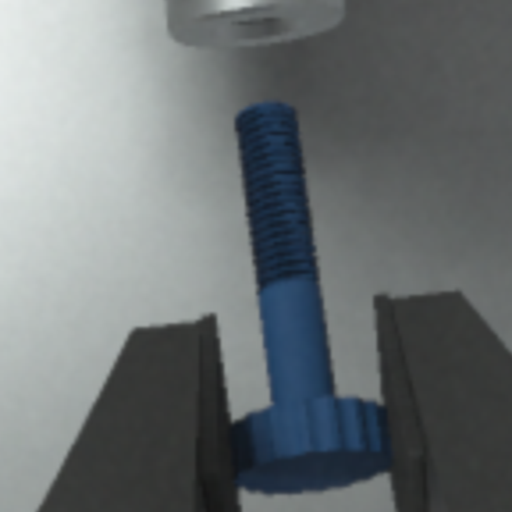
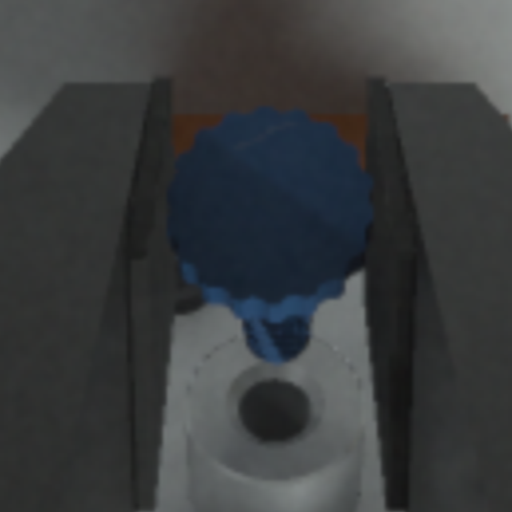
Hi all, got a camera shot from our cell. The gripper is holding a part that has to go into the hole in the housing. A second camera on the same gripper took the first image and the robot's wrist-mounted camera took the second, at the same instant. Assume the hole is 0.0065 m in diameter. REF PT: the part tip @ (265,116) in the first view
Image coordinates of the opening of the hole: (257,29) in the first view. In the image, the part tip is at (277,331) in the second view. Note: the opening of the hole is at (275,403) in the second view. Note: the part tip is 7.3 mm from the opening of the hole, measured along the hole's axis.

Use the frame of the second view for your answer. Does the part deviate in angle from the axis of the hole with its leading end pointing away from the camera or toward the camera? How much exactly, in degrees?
Away, 19°
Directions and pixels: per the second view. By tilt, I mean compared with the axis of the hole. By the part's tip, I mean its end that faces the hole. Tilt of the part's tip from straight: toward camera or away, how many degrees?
Away, 19°
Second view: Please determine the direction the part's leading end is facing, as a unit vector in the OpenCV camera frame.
[0.02, 0.38, 0.92]
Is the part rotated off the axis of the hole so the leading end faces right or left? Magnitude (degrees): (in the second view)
Right, 1°
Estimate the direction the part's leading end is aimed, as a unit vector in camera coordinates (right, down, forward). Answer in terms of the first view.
[-0.12, -0.97, 0.22]
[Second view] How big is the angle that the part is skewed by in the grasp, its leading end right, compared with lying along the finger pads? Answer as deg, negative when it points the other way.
1
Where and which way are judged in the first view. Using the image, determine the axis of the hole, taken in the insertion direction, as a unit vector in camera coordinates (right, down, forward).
[-0.11, -0.99, -0.12]
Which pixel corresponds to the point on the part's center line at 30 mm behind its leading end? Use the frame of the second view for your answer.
(270,222)
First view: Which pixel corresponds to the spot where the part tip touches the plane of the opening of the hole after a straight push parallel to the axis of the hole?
(256,35)
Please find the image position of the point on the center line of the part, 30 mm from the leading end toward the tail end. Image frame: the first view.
(307,426)
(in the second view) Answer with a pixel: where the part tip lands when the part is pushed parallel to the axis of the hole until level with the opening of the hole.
(277,377)
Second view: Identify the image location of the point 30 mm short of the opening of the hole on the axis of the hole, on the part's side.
(276,191)
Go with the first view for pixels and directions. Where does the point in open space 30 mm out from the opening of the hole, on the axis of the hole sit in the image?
(295,362)
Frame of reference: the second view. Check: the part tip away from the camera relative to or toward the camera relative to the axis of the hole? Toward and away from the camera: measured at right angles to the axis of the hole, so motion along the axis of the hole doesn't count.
Away
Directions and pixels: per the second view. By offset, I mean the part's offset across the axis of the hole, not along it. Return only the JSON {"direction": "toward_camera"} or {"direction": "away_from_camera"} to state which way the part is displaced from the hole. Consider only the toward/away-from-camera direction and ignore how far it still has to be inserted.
{"direction": "away_from_camera"}
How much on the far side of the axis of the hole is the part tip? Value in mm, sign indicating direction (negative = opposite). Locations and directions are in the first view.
2.7
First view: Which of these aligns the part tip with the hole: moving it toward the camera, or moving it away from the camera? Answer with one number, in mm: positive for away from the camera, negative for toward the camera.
-2.7
